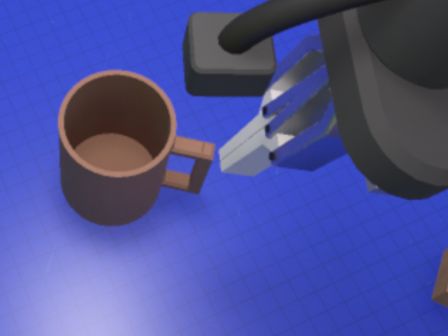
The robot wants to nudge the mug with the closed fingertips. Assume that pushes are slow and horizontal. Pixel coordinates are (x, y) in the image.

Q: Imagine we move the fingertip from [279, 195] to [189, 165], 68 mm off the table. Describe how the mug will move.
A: It slides along with almost no turn.
